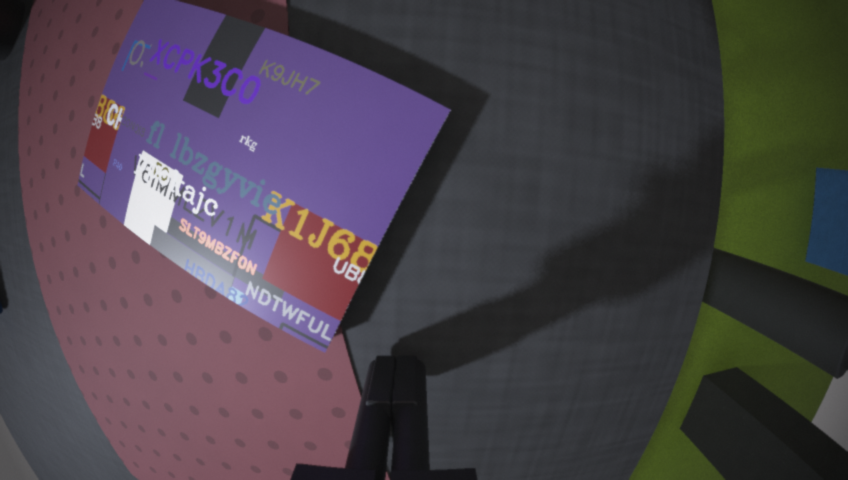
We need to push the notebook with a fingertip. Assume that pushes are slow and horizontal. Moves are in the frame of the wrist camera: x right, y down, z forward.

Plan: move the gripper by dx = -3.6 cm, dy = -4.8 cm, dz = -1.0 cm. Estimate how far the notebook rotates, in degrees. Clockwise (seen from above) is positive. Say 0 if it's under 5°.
0

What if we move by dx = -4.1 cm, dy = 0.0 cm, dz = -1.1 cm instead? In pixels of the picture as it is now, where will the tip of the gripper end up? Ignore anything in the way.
(290, 379)

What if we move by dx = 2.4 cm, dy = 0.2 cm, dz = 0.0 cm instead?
(457, 379)
